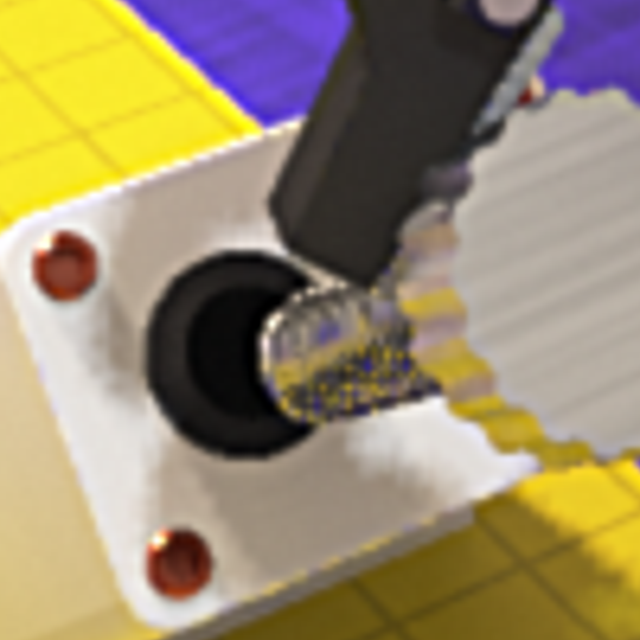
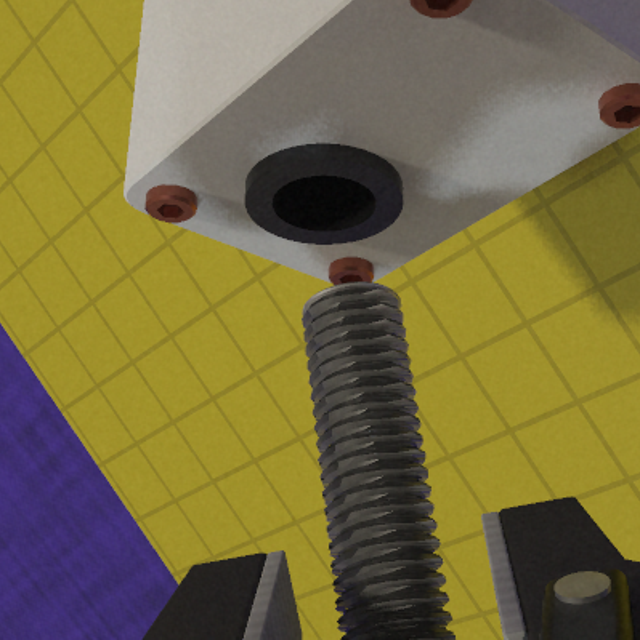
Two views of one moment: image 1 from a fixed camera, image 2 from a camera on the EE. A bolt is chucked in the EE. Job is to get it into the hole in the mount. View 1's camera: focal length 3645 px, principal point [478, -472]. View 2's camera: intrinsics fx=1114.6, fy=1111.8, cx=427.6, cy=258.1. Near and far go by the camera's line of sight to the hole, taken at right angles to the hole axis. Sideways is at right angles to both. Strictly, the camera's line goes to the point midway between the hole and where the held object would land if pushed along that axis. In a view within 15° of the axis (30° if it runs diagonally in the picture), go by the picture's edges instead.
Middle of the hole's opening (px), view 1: [249, 351]
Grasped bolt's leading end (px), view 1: [318, 359]
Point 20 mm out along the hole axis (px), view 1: [327, 308]
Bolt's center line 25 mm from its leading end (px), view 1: [452, 318]
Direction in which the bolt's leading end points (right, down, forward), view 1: [-0.48, 0.32, 0.81]
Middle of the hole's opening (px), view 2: [324, 204]
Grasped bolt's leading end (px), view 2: [351, 304]
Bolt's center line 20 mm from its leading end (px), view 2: [373, 465]
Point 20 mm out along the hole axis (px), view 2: [324, 353]
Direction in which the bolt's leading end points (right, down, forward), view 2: [-0.16, -0.86, 0.49]
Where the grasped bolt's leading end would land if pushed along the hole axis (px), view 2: [349, 212]
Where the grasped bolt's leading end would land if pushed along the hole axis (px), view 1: [268, 385]
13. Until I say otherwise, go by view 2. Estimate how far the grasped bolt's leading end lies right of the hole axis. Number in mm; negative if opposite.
3
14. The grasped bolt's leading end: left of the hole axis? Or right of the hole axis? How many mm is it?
3 mm right
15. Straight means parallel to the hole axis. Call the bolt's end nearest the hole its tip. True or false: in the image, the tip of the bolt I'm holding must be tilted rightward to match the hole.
True
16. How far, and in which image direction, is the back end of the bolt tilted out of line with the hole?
6° to the right
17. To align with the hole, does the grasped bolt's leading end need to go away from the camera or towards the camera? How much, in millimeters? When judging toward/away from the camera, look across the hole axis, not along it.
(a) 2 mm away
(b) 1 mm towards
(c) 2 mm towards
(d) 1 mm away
c
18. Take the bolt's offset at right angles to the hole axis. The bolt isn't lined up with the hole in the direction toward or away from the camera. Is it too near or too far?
Too far
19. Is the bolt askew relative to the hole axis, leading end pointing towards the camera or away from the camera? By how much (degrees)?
0°
